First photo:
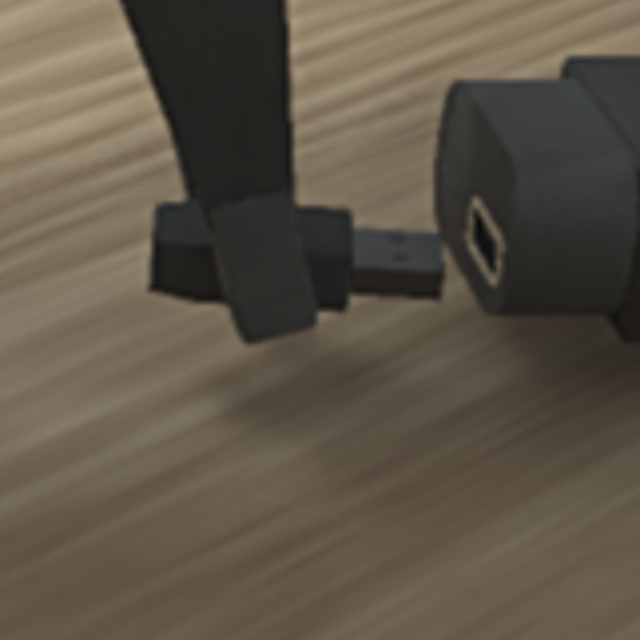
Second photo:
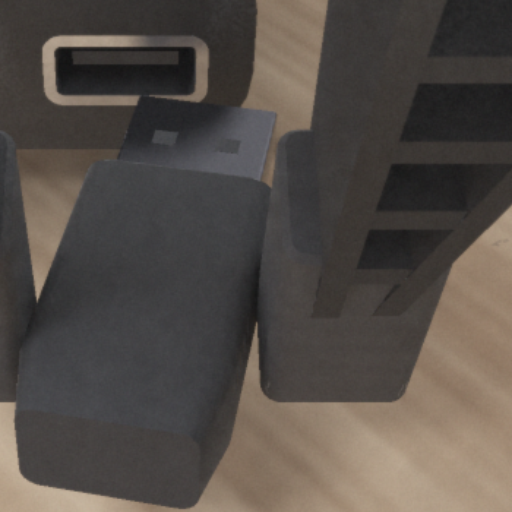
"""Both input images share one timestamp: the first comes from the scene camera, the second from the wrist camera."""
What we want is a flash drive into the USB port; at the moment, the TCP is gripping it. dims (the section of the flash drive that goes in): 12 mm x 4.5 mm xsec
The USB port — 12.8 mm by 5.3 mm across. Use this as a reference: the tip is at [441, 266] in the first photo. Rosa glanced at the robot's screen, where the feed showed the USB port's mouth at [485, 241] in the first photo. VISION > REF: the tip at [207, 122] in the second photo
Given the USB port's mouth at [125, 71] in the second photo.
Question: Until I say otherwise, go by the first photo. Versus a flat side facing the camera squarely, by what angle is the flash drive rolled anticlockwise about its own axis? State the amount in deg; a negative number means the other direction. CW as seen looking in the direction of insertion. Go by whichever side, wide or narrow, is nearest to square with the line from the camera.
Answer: -26.1
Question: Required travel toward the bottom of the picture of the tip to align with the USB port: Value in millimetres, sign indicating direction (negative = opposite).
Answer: -3.3
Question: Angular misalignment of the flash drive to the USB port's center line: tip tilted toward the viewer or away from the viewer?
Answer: Toward
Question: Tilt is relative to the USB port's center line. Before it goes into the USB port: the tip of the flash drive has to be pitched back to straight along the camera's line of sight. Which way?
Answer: Away from the lens
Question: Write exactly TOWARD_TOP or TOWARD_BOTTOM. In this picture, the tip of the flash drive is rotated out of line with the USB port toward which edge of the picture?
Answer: TOWARD_BOTTOM
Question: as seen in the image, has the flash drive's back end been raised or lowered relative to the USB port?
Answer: it's been raised.
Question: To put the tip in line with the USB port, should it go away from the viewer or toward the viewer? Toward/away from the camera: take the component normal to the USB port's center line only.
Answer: Away
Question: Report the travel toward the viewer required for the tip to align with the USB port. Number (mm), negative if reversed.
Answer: -6.4
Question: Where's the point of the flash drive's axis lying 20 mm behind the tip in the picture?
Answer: [289, 256]
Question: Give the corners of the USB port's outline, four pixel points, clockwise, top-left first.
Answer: [475, 203], [500, 245], [495, 280], [469, 238]
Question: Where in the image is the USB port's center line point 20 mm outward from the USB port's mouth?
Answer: [339, 242]
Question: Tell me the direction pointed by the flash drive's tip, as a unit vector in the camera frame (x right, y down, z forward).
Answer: [1.00, 0.07, -0.06]
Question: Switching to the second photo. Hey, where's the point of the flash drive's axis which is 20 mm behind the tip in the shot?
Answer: [161, 277]
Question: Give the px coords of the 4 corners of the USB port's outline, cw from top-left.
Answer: [53, 46], [196, 46], [195, 95], [56, 95]
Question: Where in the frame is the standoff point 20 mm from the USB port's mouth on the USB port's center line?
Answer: [122, 210]
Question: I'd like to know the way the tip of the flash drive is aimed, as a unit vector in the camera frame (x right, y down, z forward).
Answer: [0.21, -0.68, 0.70]
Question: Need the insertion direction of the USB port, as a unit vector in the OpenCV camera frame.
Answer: [0.00, -0.68, 0.73]
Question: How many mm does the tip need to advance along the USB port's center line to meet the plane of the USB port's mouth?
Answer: 7.9 mm
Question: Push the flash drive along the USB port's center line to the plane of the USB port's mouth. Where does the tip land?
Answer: [204, 72]
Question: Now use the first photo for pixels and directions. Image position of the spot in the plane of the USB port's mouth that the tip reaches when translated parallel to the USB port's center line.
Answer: [499, 266]
